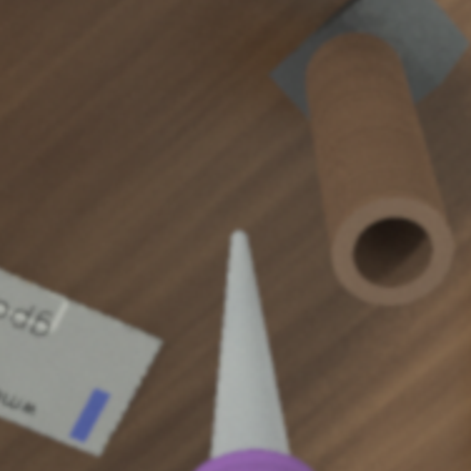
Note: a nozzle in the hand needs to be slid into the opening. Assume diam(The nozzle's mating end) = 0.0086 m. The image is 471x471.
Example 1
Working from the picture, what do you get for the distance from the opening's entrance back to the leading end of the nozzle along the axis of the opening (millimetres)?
2 mm

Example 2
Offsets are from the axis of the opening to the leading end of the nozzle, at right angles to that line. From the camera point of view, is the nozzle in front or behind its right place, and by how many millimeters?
In front, 6 mm

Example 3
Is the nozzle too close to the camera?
Yes.

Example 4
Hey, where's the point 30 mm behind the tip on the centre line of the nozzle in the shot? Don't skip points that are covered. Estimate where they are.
(247, 404)

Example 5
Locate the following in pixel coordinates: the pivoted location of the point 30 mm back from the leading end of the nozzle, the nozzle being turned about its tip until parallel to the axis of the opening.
(247, 374)

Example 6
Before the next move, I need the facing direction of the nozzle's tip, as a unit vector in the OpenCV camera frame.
[-0.02, -0.64, 0.77]

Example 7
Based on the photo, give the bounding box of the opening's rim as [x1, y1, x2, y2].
[352, 216, 432, 287]

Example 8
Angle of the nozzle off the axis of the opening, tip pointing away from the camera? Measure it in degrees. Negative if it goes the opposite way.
-8

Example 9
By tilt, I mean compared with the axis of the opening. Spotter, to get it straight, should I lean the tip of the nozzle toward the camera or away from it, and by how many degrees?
Away from the camera, 8°

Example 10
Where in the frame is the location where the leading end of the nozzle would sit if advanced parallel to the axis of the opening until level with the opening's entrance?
(238, 229)

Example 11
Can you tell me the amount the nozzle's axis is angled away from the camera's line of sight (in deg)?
35°

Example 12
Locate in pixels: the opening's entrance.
(392, 252)

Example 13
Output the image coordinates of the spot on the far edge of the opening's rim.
(396, 287)

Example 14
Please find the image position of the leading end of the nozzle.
(239, 237)

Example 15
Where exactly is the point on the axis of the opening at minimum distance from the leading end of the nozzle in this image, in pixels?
(394, 260)

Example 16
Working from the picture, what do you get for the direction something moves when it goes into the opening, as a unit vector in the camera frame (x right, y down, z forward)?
[-0.01, -0.54, 0.84]
